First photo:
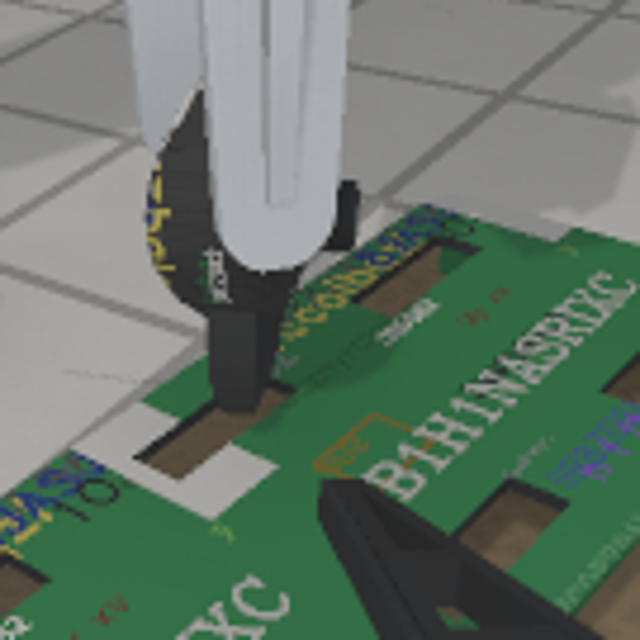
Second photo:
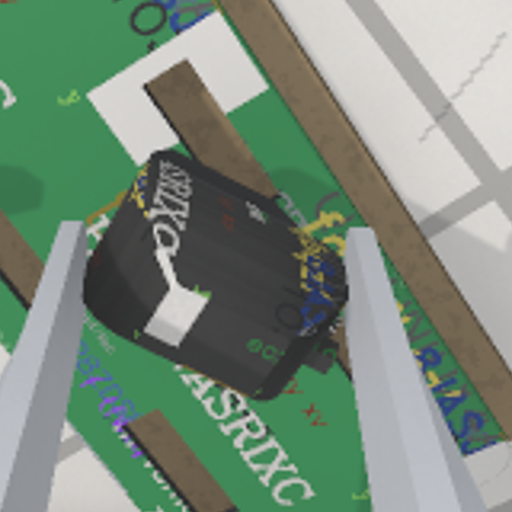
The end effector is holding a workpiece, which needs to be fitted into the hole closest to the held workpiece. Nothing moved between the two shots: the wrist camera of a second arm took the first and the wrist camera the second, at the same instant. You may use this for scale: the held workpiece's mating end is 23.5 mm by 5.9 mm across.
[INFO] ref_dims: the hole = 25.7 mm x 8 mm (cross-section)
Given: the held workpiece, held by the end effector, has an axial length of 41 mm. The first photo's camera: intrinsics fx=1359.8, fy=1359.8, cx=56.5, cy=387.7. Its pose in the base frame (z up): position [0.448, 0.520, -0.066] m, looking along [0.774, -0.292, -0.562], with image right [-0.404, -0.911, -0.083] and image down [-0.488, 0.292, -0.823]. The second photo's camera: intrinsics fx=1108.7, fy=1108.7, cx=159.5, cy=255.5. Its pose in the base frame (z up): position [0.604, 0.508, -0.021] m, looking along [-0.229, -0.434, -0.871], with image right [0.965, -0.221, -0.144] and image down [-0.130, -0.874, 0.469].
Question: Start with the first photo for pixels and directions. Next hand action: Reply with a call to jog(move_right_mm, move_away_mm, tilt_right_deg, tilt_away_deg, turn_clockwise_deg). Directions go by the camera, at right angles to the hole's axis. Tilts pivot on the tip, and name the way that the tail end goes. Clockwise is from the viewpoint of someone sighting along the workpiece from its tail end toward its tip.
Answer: jog(-4.4, -2.6, 1, -5, 27)
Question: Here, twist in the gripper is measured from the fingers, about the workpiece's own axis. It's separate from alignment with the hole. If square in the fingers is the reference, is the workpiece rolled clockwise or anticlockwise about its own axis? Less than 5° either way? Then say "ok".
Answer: Clockwise
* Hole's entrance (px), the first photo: [217, 422]
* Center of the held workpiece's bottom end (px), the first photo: [250, 381]
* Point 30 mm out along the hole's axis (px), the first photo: [213, 219]
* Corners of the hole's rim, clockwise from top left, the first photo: [130, 458], [252, 369], [300, 388], [178, 482]
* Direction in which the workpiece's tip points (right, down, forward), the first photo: [0.09, 0.87, 0.48]
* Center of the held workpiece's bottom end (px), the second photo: [216, 186]
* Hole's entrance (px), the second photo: [212, 142]
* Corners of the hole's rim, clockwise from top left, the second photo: [141, 86], [186, 57], [281, 196], [237, 221]
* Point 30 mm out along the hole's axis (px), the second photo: [187, 233]
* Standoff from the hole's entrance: 4.7 mm
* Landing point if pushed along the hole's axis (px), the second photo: [219, 173]
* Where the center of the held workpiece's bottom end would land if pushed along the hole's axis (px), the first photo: [251, 410]
